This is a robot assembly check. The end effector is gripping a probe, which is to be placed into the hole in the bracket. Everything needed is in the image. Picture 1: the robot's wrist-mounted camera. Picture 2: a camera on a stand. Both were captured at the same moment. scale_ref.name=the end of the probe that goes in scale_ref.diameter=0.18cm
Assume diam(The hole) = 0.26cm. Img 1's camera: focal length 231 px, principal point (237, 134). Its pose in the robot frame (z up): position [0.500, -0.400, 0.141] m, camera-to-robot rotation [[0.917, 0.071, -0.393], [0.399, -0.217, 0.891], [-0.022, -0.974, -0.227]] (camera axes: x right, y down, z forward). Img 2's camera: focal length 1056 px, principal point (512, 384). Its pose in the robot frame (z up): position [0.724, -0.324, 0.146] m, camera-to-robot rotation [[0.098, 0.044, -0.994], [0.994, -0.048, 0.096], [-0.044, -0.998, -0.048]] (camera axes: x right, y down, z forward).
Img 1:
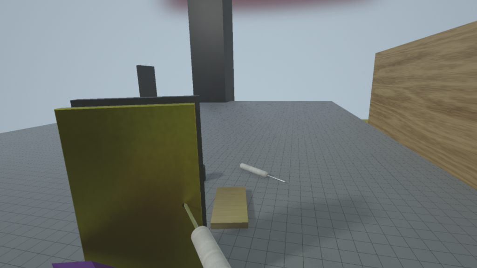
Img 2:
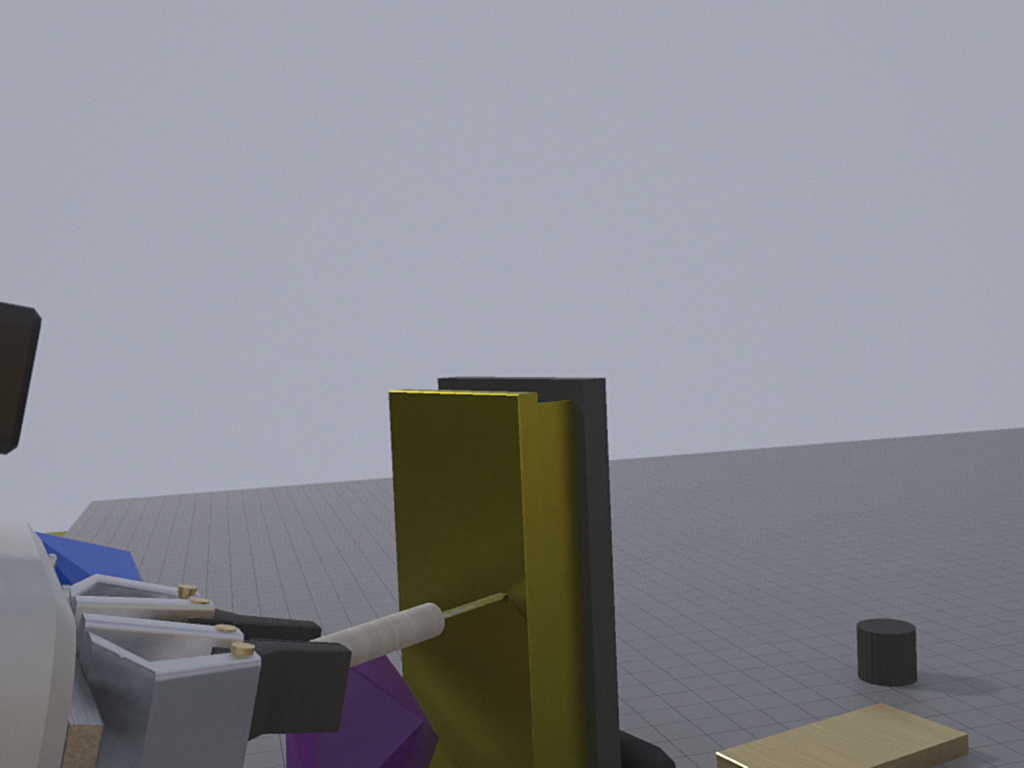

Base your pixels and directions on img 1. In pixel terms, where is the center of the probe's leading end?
(184, 203)
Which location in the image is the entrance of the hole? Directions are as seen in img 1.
(184, 205)
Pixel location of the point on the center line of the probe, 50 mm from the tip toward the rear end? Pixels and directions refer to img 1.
(211, 257)
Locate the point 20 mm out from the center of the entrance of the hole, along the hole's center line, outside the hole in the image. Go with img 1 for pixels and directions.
(181, 225)
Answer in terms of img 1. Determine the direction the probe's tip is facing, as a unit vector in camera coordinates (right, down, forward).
[-0.43, -0.17, 0.89]
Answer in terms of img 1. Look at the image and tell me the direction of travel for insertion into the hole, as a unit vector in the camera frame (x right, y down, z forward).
[-0.17, -0.22, 0.96]
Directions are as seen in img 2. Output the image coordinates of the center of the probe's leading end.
(506, 594)
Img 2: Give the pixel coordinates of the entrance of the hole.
(505, 598)
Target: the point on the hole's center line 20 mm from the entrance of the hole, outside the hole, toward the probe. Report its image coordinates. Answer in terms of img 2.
(450, 612)
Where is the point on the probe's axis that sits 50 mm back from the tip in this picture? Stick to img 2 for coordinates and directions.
(390, 633)
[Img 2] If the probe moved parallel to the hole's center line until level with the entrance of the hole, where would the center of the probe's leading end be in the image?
(506, 594)
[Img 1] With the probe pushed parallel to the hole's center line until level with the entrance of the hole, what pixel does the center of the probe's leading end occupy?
(184, 203)
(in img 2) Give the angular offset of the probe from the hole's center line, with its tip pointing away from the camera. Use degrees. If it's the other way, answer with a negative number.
15
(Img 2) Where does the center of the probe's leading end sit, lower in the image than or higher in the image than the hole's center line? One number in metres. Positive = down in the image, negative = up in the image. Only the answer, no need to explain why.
-0.0012
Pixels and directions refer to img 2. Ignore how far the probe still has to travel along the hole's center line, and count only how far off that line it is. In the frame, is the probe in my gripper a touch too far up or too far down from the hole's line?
up
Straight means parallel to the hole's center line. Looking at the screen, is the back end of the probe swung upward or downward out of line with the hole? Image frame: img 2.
downward
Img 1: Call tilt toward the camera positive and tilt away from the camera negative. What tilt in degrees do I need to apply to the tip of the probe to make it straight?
+4°
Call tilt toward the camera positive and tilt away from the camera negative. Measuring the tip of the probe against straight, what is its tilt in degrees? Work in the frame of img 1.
-4°
